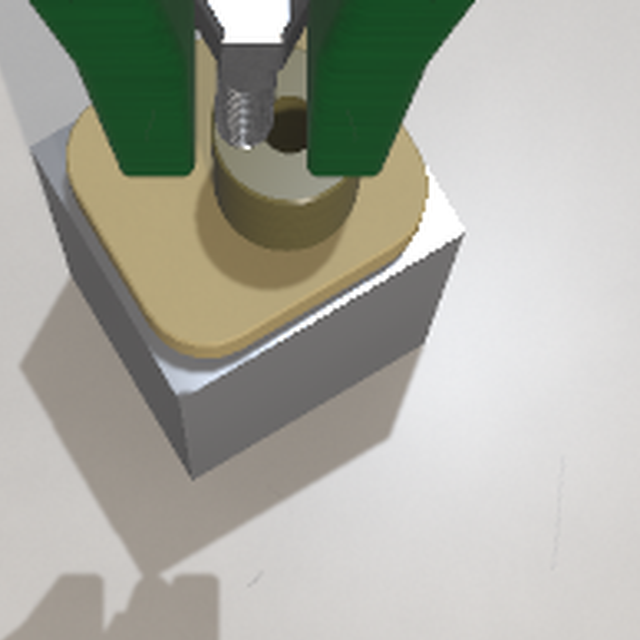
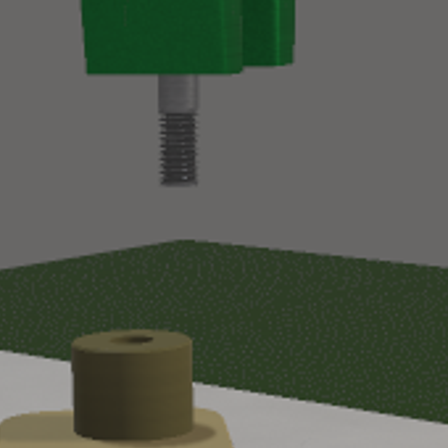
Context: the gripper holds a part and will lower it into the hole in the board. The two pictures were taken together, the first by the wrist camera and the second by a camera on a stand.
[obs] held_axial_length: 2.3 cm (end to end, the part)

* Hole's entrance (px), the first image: (289, 124)
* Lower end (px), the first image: (243, 120)
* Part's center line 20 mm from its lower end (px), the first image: (251, 6)
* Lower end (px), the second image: (179, 185)
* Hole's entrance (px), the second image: (131, 340)
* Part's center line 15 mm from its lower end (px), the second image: (178, 81)
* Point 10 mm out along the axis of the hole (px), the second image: (129, 275)
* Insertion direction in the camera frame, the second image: [0.03, 0.96, 0.27]
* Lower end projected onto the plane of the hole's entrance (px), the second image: (183, 350)
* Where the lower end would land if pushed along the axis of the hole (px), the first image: (244, 224)

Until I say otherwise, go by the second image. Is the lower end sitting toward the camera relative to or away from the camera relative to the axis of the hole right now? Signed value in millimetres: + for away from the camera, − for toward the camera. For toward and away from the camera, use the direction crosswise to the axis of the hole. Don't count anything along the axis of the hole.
-10

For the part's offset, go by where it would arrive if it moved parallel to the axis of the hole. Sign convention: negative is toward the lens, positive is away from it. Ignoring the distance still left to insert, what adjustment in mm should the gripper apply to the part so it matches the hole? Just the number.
10

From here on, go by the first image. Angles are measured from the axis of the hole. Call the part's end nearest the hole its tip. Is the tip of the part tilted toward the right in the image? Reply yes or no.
no

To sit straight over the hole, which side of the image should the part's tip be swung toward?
Right

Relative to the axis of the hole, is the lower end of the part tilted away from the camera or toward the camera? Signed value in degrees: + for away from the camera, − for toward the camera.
0
